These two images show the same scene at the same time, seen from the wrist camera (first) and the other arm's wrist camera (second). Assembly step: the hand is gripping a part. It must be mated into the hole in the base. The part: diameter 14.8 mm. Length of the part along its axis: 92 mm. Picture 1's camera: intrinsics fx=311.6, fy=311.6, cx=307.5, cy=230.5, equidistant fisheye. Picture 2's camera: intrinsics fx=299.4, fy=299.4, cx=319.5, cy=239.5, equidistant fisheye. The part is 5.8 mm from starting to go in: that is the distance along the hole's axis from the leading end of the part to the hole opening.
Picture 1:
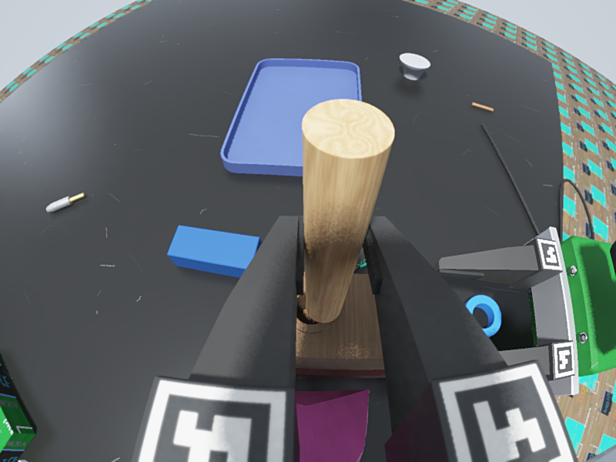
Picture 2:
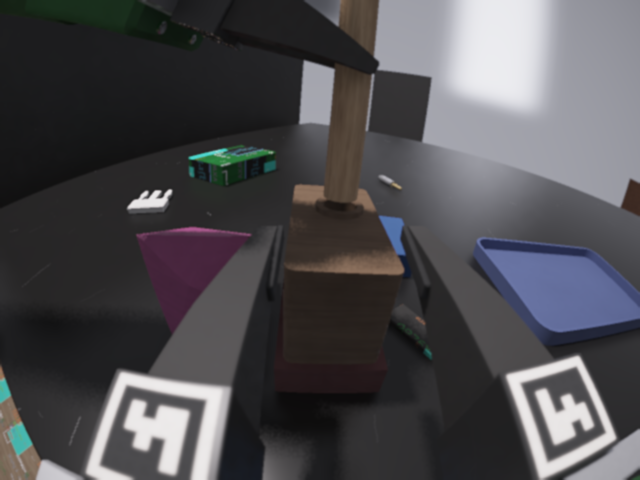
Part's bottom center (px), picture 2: (340,196)
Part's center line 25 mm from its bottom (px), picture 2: (346,139)
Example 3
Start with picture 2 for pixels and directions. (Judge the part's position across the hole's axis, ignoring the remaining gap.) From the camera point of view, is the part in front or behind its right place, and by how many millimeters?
In front, 5.1 mm
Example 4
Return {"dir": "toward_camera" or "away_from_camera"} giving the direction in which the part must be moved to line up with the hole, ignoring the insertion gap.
{"dir": "away_from_camera"}
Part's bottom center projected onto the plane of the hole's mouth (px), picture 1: (323,309)
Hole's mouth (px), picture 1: (311,307)
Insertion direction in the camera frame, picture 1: [0.00, 0.52, 0.86]
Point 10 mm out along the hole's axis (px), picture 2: (342,183)
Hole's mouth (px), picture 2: (339,204)
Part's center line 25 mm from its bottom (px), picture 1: (326,283)
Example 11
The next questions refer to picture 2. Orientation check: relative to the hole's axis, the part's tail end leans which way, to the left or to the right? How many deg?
0°
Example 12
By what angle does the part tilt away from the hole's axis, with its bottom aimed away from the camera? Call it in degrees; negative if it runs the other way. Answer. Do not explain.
0
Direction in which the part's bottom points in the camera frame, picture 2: [-0.08, 0.87, 0.48]
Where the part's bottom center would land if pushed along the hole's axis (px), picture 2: (338,208)
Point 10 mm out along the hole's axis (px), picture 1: (311,300)
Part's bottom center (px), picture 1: (323,305)
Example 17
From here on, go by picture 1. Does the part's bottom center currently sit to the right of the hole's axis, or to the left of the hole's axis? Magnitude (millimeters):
5.1 mm right
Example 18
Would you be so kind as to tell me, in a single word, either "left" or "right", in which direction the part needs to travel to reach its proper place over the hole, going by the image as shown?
left
